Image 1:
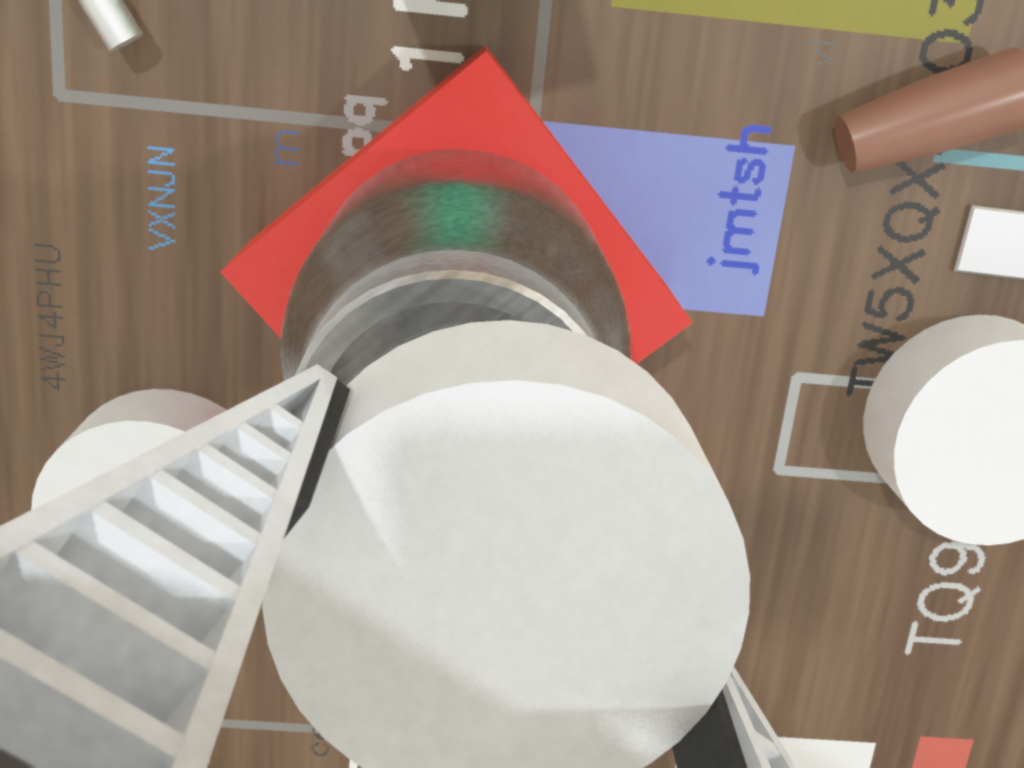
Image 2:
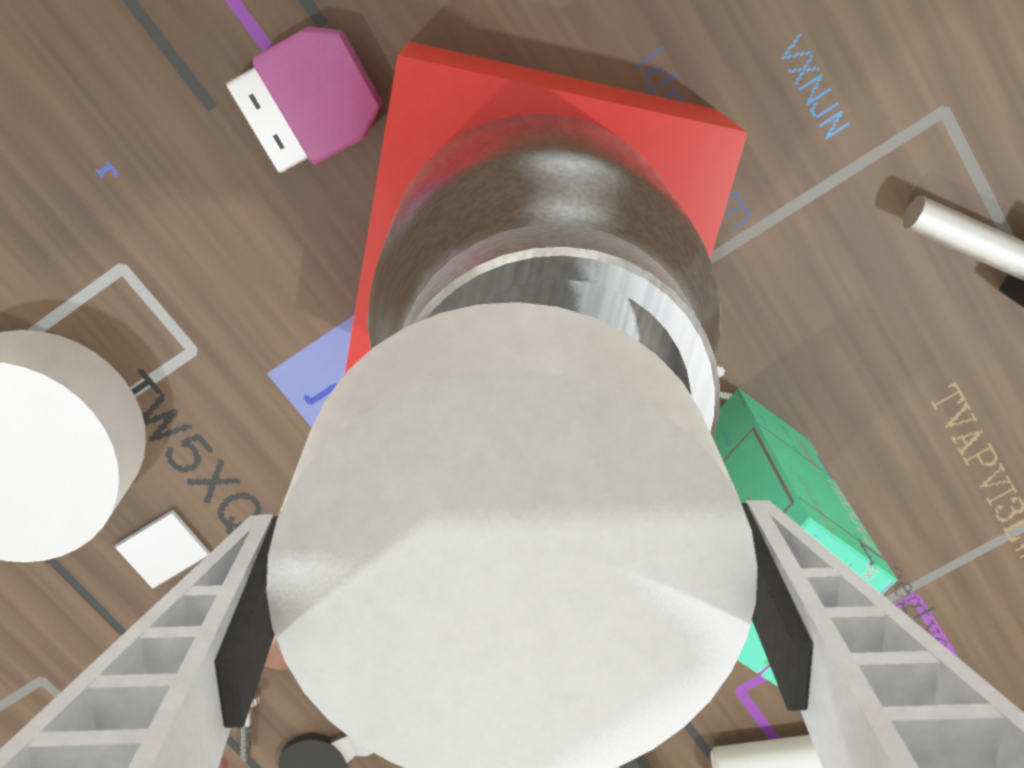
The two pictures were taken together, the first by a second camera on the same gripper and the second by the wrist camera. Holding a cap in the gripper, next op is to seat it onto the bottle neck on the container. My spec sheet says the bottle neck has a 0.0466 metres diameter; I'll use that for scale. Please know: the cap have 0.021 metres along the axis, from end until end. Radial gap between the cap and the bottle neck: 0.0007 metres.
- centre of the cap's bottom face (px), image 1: (503, 518)
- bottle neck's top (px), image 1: (452, 433)
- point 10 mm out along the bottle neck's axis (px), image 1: (451, 461)
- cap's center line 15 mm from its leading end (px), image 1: (506, 580)
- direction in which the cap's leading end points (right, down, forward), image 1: [-0.03, -0.34, 0.94]
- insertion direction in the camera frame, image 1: [-0.03, -0.34, 0.94]
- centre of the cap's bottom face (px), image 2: (509, 500)
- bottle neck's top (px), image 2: (555, 410)
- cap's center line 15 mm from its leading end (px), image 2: (511, 566)
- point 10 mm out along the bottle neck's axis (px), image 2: (559, 441)
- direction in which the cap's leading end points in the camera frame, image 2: [-0.02, -0.38, 0.92]
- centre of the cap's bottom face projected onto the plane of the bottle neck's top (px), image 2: (507, 425)
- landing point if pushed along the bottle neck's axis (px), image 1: (499, 448)
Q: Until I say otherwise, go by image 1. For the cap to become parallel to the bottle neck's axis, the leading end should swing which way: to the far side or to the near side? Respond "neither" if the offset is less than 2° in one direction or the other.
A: neither
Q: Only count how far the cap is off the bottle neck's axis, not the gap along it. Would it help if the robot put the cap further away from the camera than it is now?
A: No
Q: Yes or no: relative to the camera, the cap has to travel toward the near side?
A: Yes
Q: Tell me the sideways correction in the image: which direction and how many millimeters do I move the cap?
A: Left, 6.6 mm
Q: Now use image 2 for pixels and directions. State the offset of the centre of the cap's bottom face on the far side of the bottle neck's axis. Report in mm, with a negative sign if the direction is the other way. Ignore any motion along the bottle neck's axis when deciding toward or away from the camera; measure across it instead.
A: 1.7
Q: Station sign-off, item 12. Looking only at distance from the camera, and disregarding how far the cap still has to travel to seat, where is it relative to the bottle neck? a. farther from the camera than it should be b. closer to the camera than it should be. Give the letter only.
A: a
